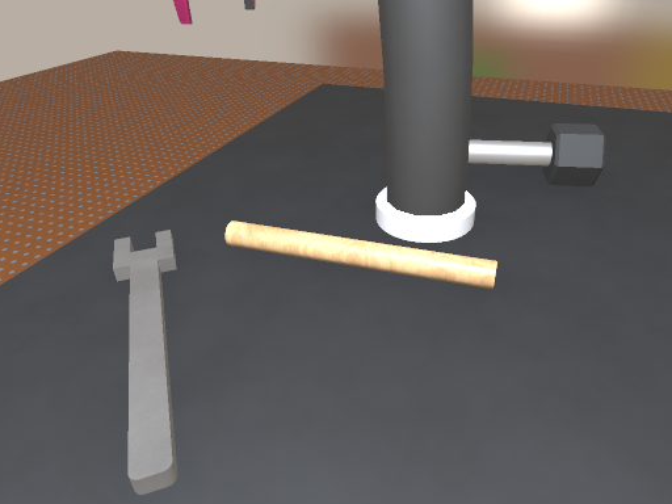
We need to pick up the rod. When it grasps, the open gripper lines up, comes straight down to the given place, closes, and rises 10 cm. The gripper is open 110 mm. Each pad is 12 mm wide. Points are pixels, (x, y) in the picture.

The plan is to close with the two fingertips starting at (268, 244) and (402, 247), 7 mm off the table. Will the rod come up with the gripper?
No.
